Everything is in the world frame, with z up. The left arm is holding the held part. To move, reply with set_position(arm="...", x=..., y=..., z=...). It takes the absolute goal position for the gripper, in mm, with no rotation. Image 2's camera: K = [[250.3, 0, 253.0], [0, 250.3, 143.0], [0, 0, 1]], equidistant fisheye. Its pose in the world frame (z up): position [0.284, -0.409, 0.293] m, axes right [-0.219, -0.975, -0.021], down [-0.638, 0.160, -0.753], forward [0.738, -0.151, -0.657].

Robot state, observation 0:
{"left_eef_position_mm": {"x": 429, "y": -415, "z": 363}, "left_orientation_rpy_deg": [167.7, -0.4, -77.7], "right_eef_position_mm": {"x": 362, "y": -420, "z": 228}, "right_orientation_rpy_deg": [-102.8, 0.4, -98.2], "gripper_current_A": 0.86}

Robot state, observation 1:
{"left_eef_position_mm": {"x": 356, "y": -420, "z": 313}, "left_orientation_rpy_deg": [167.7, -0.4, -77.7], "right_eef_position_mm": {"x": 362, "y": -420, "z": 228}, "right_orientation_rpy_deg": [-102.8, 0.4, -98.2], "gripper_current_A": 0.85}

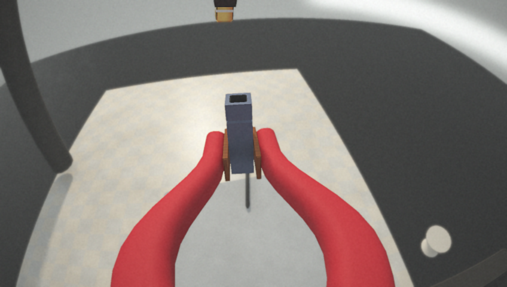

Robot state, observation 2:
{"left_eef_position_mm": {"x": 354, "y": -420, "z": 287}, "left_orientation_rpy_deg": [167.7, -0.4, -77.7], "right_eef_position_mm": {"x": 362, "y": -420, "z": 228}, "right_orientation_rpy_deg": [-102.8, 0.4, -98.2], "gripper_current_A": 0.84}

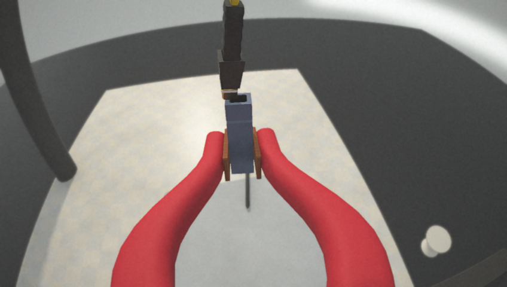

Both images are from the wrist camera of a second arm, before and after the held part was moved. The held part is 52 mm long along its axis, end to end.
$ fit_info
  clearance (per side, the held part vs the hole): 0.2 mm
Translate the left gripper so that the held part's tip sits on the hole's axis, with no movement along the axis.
set_position(arm="left", x=353, y=-423, z=287)
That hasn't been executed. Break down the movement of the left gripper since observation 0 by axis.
{"x": -75, "y": -5, "z": -76}
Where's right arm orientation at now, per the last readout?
[-102.8, 0.4, -98.2]
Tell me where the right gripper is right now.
{"x": 362, "y": -420, "z": 228}
